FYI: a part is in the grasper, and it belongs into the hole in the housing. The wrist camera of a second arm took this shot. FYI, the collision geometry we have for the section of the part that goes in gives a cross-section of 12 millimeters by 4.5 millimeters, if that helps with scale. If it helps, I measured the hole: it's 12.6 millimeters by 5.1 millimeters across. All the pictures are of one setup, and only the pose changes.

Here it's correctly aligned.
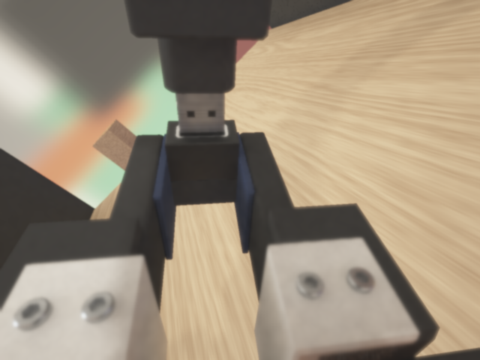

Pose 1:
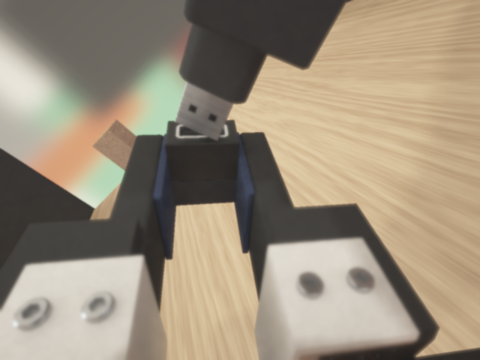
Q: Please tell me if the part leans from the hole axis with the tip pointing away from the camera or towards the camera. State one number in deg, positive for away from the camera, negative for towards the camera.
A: 0
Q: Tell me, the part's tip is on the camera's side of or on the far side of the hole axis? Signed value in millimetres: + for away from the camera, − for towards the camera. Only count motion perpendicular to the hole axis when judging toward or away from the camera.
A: -2
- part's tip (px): (198, 128)
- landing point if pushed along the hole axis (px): (198, 135)

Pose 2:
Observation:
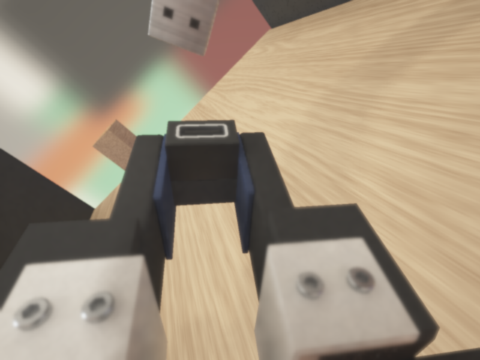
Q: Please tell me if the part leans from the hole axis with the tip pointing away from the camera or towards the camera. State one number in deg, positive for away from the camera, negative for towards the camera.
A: 5
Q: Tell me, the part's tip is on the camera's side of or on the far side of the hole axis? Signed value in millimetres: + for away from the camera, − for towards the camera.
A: 0
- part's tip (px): (178, 43)
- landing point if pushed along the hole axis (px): (186, 131)

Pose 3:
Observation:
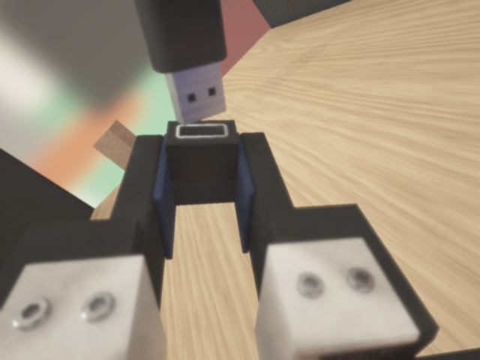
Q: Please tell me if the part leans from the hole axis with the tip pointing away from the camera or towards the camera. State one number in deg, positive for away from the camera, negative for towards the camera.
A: -10
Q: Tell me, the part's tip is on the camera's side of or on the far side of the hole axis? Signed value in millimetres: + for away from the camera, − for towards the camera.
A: -5
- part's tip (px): (202, 116)
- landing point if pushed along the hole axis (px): (203, 140)

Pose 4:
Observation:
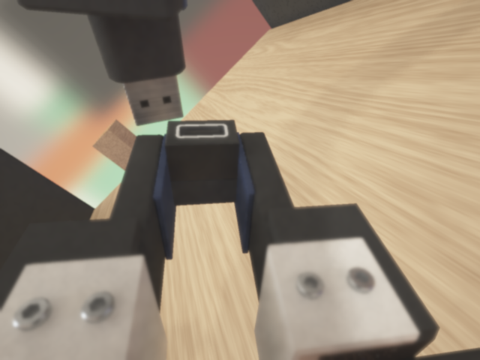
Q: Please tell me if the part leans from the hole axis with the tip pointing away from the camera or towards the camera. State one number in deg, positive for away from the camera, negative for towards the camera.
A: 1
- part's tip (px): (159, 117)
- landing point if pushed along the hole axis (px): (161, 132)
